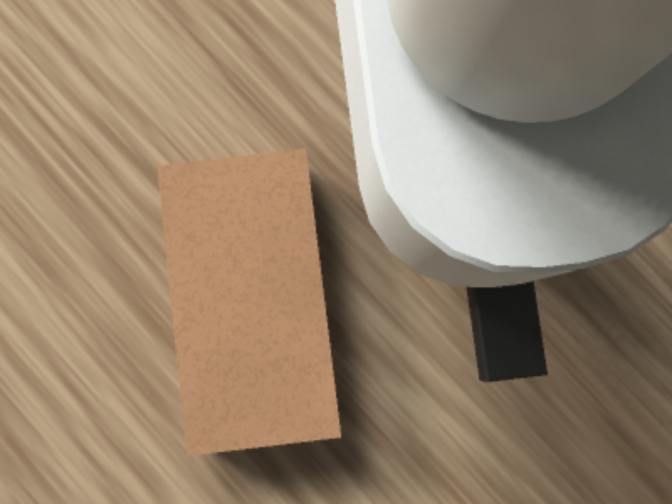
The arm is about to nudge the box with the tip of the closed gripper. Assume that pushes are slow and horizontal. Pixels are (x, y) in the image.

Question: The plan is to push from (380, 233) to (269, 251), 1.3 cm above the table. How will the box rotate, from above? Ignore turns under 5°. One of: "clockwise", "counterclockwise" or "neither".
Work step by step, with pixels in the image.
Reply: In the image, it goes mostly left.
The center of mass is at (251, 301).
The push's line passes above the center of mass.
Pushing left, above the center of mass, turns it counterclockwise.
Answer: counterclockwise
